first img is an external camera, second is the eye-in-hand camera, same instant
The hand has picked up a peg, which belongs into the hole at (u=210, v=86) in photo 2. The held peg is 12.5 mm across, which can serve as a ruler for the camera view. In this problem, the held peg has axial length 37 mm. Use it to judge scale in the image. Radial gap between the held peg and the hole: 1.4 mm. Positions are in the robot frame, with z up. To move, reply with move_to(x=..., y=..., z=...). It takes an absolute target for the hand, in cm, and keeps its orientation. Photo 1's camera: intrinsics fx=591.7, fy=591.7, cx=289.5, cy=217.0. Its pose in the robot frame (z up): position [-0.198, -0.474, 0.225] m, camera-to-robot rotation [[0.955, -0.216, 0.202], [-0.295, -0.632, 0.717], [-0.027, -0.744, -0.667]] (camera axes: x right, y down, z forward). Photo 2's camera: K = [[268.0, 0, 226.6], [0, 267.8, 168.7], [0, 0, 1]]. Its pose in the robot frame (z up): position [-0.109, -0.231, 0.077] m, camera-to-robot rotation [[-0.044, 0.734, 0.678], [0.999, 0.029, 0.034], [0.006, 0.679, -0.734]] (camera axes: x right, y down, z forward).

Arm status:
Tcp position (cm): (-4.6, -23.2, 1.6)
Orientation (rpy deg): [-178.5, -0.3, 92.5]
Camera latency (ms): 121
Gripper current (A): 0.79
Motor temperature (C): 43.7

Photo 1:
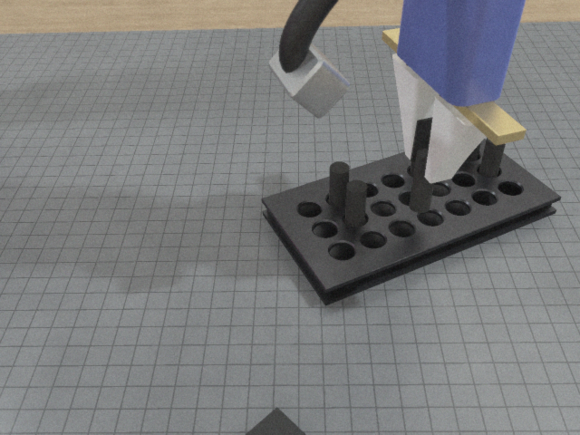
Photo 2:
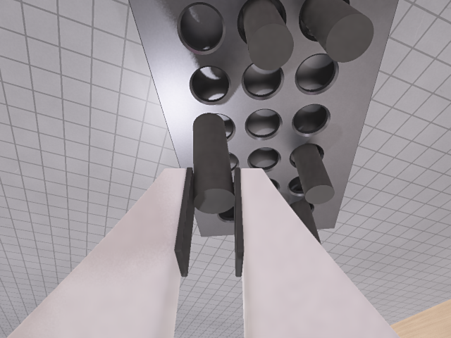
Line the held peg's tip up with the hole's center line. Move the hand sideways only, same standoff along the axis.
move_to(x=-5.6, y=-23.2, z=1.6)
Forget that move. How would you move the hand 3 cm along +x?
move_to(x=-1.6, y=-23.2, z=1.6)
